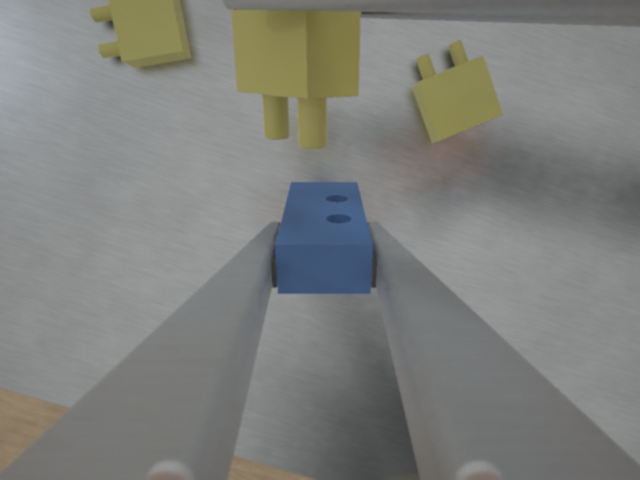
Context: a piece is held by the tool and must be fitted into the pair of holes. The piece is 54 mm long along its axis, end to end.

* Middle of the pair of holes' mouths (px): [337, 208]
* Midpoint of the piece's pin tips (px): [293, 142]
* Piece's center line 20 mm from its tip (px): [291, 76]
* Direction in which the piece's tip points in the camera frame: [0.01, 0.93, 0.36]
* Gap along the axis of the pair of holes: 26 mm
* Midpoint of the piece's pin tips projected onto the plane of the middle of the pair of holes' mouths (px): [295, 218]
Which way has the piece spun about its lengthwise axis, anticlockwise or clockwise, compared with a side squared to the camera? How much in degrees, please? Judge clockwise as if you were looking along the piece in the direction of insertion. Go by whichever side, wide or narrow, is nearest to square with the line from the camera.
31° anticlockwise
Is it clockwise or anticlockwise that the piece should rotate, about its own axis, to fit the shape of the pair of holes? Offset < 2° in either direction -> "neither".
Clockwise
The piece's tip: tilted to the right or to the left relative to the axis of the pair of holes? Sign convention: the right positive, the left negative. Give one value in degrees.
0
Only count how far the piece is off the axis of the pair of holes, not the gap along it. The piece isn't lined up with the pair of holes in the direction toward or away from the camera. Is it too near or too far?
Too near
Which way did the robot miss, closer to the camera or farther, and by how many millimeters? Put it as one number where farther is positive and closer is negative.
-11 mm
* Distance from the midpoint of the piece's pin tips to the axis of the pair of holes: 18 mm
